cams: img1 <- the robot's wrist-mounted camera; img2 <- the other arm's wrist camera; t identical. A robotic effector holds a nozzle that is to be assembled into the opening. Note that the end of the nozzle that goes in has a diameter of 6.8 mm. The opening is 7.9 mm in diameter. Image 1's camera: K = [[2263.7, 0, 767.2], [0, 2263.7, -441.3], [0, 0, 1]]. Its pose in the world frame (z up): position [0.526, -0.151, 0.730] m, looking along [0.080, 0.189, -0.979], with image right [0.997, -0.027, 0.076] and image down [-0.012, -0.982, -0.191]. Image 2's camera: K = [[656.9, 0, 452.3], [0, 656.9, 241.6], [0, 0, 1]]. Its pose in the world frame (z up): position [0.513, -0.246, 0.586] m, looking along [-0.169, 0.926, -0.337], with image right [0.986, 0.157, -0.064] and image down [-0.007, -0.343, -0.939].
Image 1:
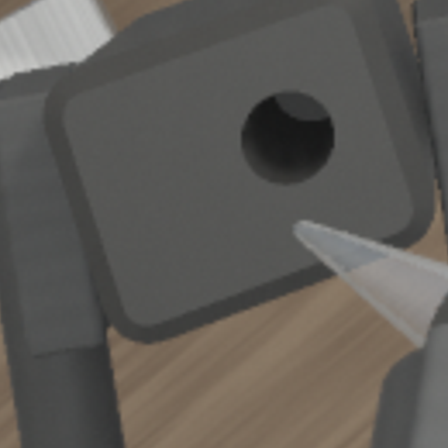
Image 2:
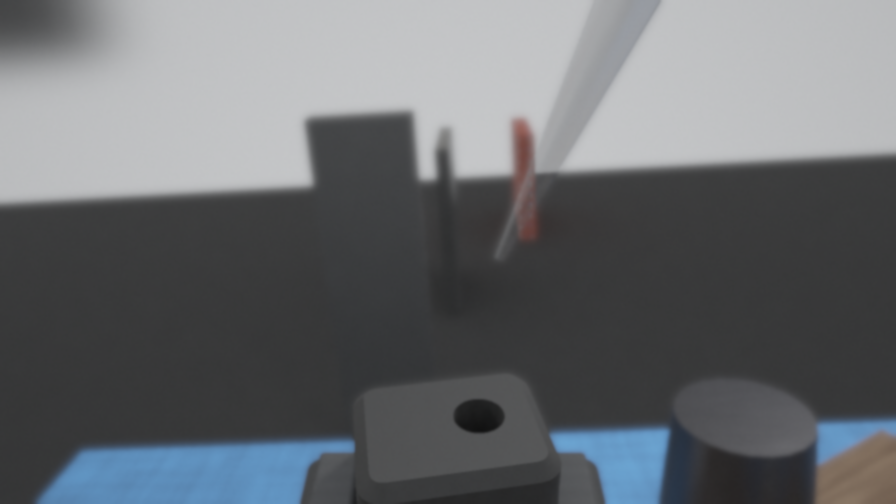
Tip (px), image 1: [302, 229]
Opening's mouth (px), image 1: [288, 138]
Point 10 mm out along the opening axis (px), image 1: [279, 157]
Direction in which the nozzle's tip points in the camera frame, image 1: [-0.51, 0.07, 0.86]
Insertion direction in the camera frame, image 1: [-0.14, 0.10, 0.99]
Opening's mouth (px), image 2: [478, 415]
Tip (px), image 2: [499, 258]
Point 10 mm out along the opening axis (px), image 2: [479, 361]
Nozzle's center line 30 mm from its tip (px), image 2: [607, 37]
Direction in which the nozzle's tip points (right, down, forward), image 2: [-0.36, 0.80, 0.48]
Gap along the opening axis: 28.2 mm
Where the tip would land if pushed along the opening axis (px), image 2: [496, 428]
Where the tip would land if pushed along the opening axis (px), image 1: [322, 165]
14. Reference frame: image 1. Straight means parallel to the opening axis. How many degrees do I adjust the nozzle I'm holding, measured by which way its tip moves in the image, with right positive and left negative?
22°
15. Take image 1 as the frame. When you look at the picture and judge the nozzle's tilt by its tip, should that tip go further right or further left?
The tip should go further right.
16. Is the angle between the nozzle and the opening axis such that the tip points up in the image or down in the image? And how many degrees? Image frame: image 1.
Up, 1°
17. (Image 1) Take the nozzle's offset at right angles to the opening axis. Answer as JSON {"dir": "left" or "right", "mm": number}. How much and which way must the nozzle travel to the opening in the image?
{"dir": "left", "mm": 2.9}
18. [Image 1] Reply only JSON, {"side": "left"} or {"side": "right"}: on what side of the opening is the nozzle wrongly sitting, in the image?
{"side": "right"}
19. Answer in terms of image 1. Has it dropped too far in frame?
Yes
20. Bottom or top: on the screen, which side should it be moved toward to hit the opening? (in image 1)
top
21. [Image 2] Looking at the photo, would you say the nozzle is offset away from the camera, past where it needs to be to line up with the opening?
No
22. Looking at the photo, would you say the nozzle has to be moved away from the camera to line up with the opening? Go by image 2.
Yes
